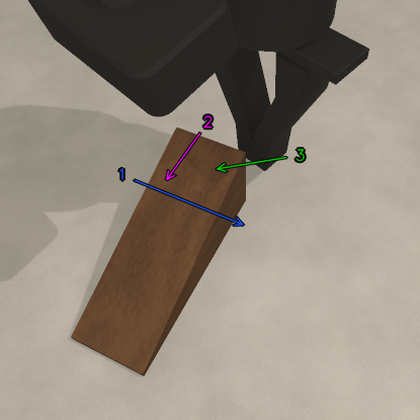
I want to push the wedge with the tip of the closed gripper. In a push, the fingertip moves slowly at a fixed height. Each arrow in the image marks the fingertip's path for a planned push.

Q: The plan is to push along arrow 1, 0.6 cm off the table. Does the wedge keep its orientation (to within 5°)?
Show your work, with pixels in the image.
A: The push goes from (134, 180) to (242, 224).
In the image, it goes mostly right.
The center of mass is at (179, 225). Projected to the push's height, it's at (180, 234).
The push's line passes above the center of mass.
Pushing right, above the center of mass, turns it clockwise.
Answer: No
